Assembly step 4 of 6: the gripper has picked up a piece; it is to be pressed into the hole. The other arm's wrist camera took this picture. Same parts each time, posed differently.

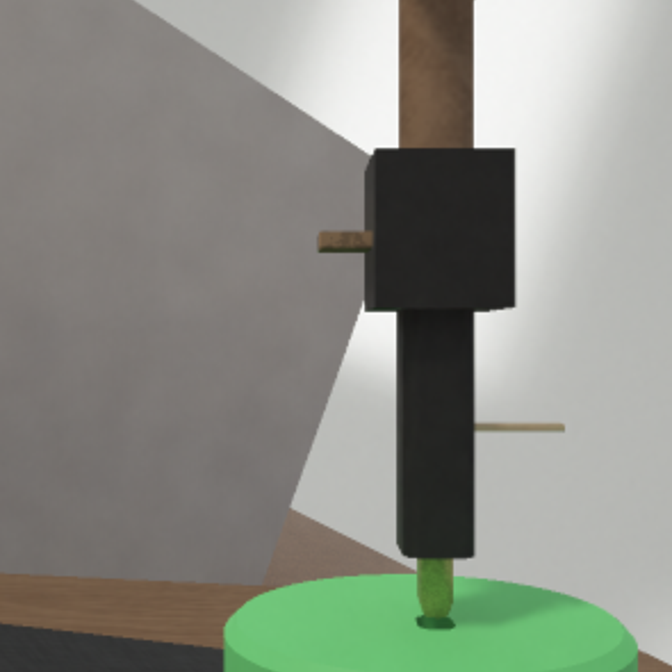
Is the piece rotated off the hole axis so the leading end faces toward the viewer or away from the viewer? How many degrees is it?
0.0 deg
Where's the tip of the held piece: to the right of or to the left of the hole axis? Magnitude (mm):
0.0 mm
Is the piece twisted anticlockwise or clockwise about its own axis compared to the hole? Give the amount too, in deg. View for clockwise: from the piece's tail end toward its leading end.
0.0 deg
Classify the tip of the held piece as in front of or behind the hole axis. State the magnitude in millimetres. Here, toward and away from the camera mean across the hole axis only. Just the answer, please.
0.0 mm
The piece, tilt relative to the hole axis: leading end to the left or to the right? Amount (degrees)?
0.0 deg
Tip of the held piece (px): [435, 612]
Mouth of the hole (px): [435, 622]

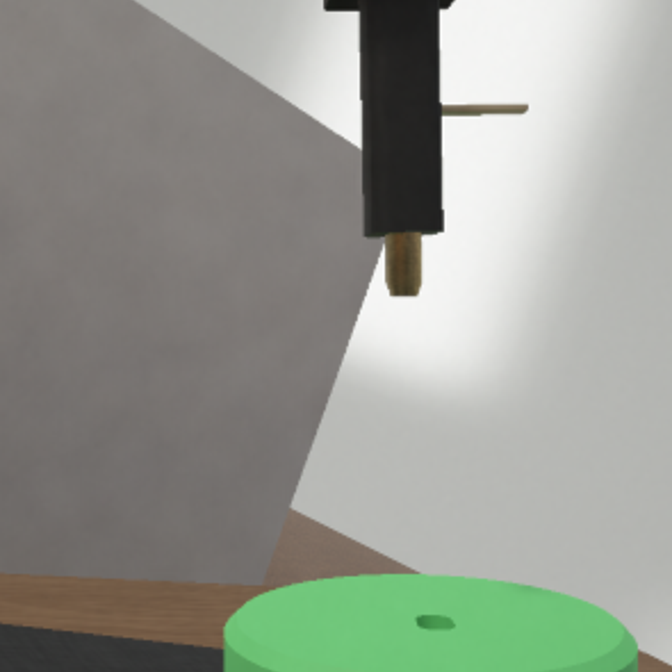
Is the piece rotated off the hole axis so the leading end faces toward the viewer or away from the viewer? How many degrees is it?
Away, 2.5 deg
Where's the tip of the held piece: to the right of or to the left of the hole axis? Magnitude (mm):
Left, 2.7 mm
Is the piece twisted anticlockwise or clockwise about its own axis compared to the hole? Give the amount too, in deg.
Anticlockwise, 4.3 deg
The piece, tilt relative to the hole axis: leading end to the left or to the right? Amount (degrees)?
Right, 1.3 deg
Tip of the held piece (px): [404, 297]
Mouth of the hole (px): [435, 622]

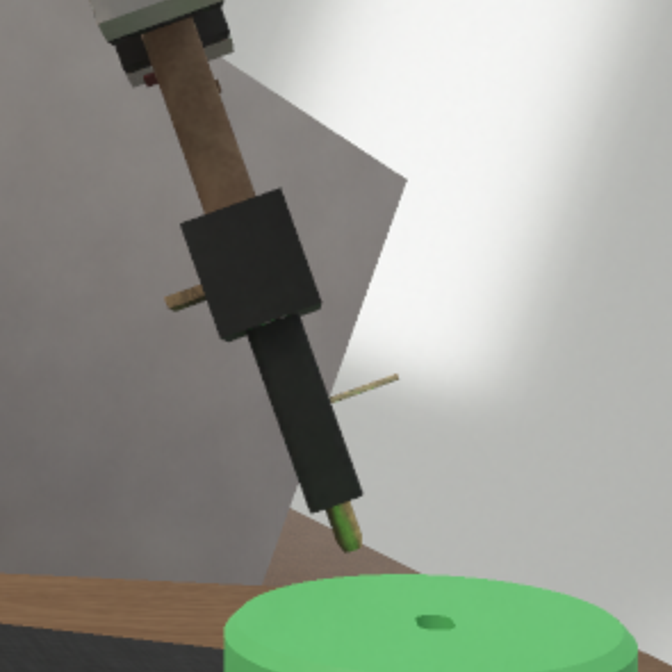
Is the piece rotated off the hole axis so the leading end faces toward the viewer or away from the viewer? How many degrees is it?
Toward, 0.3 deg
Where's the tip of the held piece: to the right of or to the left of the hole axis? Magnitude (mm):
Left, 8.0 mm
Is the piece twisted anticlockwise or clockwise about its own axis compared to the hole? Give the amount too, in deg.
Clockwise, 0.4 deg
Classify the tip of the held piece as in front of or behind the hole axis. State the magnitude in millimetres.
Behind, 23.9 mm
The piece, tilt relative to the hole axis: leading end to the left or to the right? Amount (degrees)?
Right, 19.8 deg
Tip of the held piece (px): [353, 548]
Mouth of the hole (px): [435, 622]

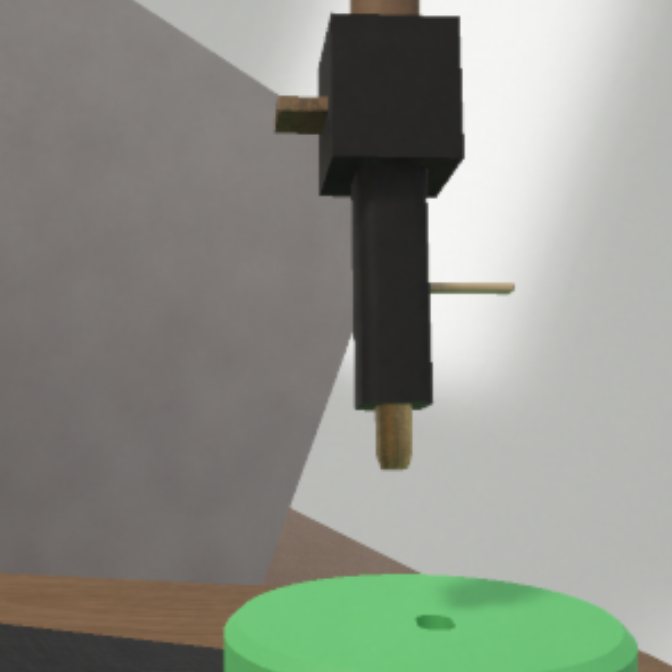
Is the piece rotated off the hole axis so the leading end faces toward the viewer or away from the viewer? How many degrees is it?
Toward, 9.0 deg
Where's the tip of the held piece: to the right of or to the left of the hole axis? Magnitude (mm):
Left, 3.6 mm
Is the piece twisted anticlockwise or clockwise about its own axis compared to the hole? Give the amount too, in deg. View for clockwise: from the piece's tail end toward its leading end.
Anticlockwise, 4.0 deg
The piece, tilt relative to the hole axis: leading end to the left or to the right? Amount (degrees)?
Right, 1.5 deg
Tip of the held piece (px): [394, 469]
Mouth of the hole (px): [435, 622]

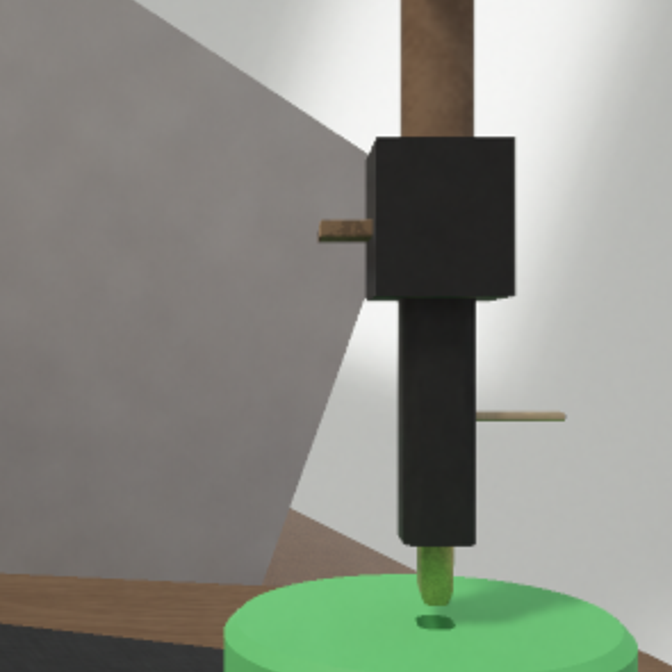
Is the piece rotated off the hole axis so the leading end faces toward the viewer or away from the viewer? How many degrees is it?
0.0 deg
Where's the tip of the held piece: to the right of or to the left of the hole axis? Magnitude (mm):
0.0 mm
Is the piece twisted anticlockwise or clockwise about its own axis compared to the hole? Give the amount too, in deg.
0.0 deg
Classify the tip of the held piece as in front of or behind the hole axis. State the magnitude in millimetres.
Behind, 0.1 mm
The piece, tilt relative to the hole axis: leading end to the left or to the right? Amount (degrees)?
Left, 0.1 deg
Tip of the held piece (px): [435, 601]
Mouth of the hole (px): [435, 622]

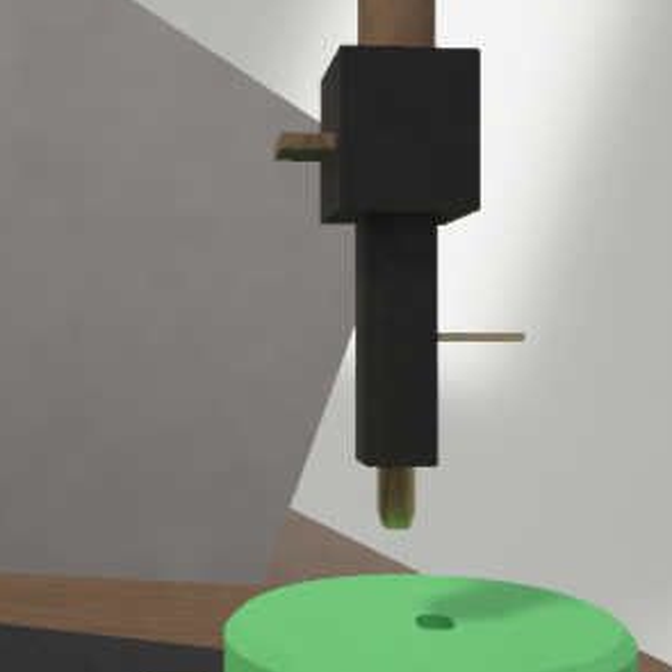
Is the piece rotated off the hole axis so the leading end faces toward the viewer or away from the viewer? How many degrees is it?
0.0 deg
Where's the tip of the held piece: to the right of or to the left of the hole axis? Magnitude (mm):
Left, 3.4 mm
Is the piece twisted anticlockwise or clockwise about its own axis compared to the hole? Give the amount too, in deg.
Anticlockwise, 6.1 deg
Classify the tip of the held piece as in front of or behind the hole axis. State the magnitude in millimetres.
In front, 2.2 mm
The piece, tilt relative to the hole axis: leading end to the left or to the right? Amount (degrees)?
0.0 deg
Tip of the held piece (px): [395, 526]
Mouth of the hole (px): [435, 622]

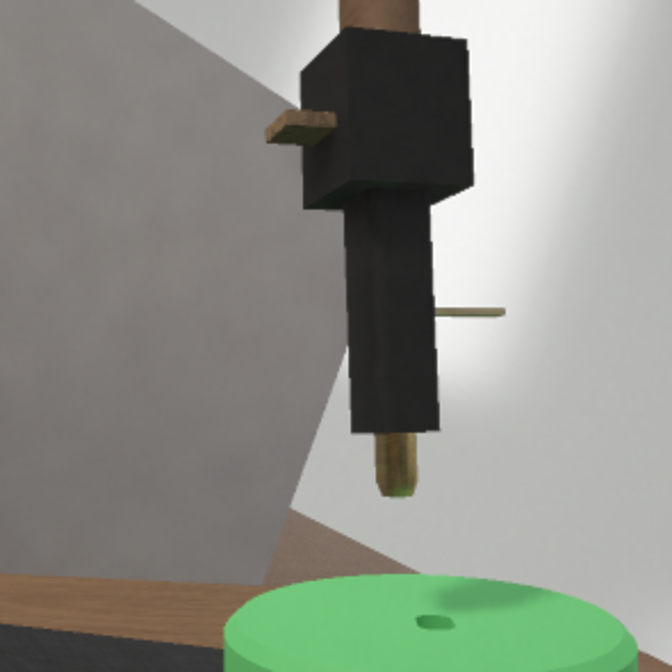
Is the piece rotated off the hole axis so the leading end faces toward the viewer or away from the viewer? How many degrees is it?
Toward, 4.7 deg
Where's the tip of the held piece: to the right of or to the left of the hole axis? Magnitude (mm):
Left, 3.3 mm
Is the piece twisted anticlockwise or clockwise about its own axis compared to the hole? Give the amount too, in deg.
Anticlockwise, 18.8 deg
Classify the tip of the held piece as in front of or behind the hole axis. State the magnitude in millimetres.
In front, 0.5 mm
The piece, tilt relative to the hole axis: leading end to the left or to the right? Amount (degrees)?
Right, 2.3 deg
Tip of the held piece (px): [397, 496]
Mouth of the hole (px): [435, 622]
